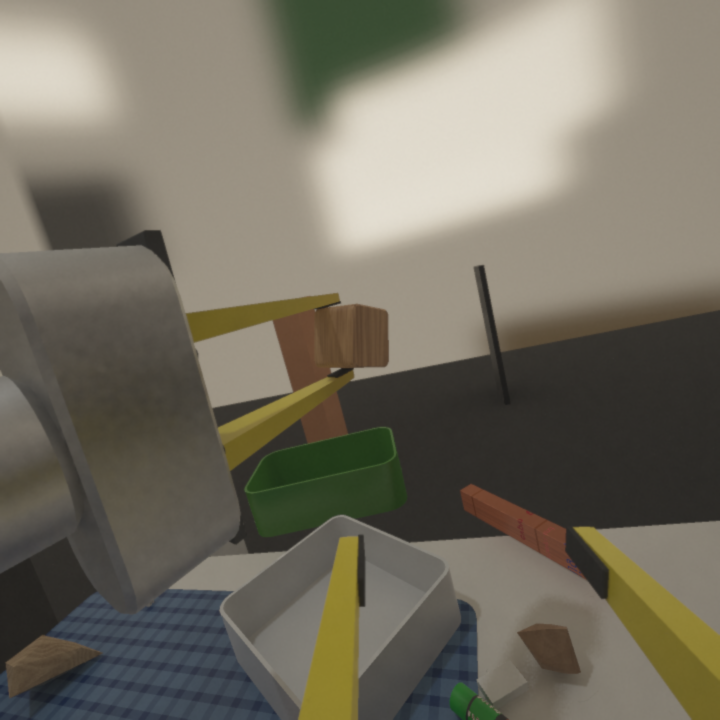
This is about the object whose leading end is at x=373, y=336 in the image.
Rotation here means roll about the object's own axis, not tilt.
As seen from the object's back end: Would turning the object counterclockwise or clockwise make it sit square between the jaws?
clockwise
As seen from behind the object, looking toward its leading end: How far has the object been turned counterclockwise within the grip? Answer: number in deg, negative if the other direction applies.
+17
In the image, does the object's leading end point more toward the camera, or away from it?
toward
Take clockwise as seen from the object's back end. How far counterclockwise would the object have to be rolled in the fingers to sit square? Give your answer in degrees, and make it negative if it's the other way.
-17
